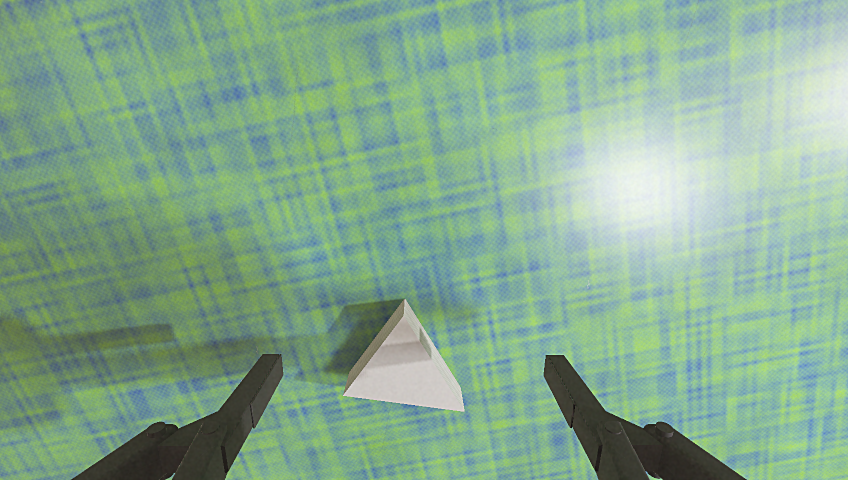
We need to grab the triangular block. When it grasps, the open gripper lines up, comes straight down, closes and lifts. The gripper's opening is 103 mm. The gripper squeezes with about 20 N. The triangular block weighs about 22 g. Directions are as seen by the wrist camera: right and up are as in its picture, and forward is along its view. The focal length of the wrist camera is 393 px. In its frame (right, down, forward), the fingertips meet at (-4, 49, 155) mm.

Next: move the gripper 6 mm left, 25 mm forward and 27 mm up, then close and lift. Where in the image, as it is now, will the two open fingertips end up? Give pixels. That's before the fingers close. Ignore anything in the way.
(288, 288) and (514, 289)

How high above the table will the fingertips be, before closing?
9 mm

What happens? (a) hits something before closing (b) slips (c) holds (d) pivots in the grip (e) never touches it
e

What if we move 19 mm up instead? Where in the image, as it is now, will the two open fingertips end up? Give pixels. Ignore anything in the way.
(282, 315) and (544, 317)
